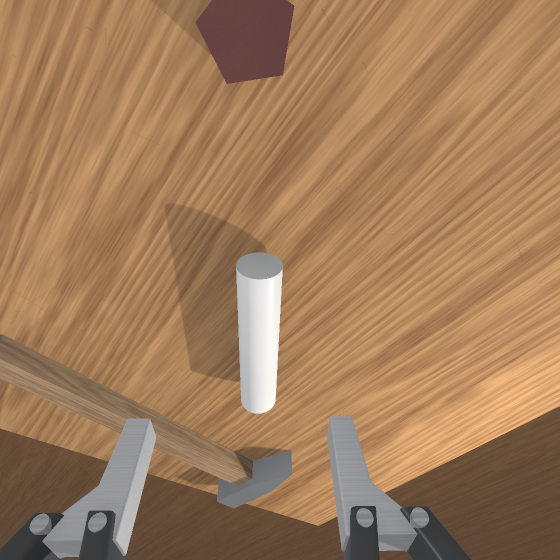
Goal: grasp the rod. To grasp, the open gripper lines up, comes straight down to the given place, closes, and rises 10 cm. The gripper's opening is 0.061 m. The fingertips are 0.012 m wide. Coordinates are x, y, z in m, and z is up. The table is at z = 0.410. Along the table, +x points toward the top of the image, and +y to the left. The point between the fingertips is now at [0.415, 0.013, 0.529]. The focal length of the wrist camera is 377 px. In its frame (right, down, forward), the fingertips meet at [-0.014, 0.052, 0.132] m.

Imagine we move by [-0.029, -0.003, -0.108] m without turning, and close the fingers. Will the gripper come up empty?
No.

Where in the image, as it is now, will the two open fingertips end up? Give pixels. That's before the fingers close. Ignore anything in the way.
[210, 294] and [308, 293]
